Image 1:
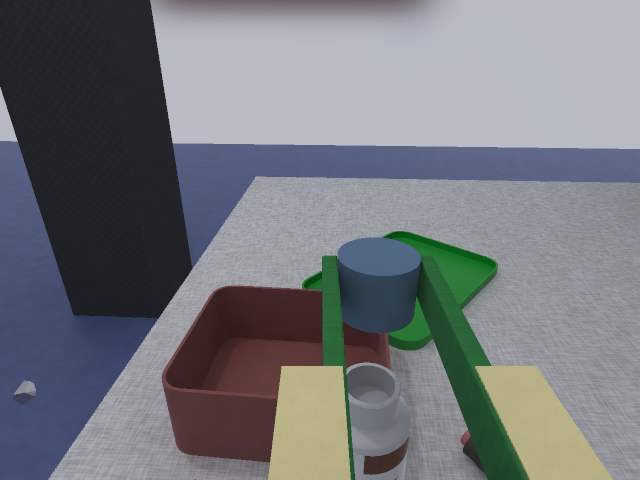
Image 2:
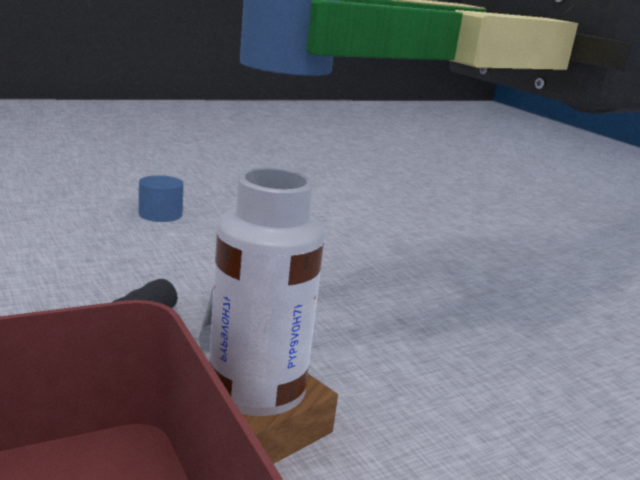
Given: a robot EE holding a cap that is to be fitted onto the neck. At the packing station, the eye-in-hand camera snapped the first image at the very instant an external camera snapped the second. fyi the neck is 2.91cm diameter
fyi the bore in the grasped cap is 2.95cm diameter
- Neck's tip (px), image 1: [369, 383]
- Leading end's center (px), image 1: [374, 309]
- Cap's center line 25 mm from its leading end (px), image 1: [378, 257]
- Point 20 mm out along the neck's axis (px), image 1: [372, 350]
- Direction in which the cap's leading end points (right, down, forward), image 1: [0.00, 0.90, 0.43]
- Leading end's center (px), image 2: [285, 66]
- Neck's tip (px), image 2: [275, 179]
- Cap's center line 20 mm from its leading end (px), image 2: [291, 8]
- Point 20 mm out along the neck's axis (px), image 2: [280, 127]
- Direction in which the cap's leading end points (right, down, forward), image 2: [-0.11, 0.92, 0.38]
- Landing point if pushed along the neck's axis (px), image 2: [275, 179]
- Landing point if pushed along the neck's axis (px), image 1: [369, 383]
